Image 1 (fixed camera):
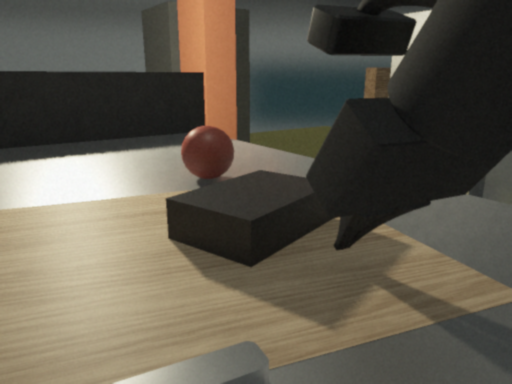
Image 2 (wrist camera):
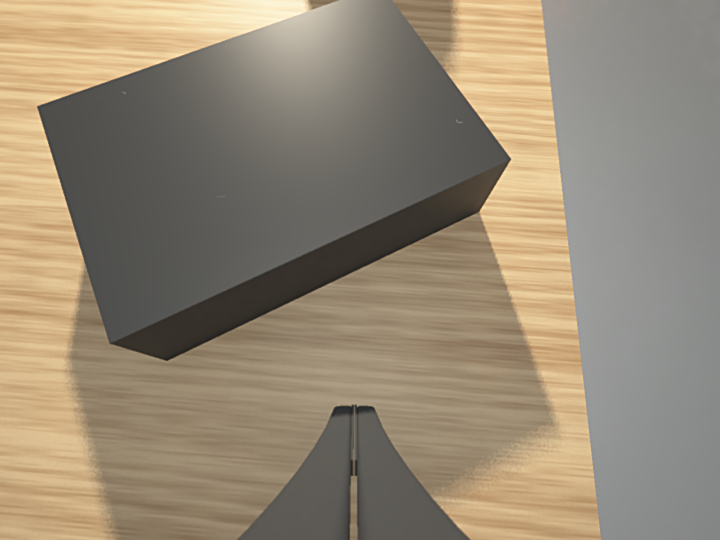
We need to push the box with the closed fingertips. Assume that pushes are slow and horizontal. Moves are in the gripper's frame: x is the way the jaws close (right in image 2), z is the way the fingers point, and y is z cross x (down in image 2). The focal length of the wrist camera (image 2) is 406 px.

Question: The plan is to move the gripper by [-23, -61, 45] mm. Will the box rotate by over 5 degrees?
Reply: No
